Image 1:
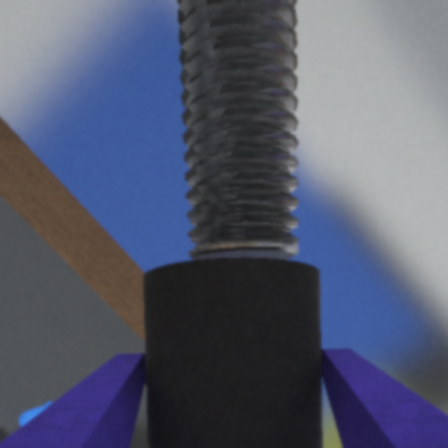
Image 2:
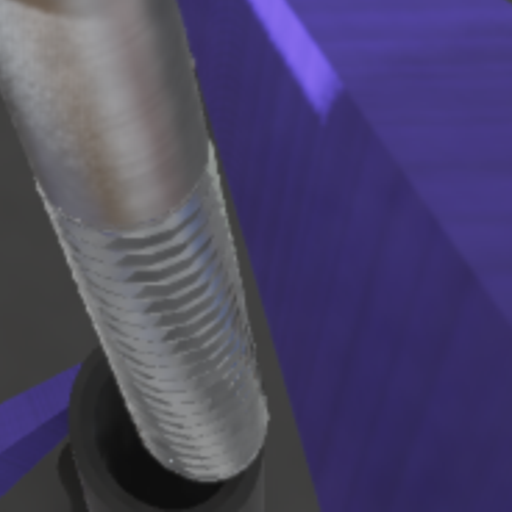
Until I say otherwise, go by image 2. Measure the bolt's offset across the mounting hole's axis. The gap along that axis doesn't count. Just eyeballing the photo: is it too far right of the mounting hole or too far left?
It's too far right.

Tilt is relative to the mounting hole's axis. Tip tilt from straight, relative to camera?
1.8° away from the camera.

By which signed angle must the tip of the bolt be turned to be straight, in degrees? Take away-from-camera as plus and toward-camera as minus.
-1.8°

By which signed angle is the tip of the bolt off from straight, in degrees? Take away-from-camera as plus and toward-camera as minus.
+1.8°

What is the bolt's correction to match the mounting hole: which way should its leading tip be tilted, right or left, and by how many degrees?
Left, 5.3 degrees

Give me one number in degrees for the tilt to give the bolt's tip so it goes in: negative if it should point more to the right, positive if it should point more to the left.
+5.3°

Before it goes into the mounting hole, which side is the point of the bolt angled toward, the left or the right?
It's angled toward the right.
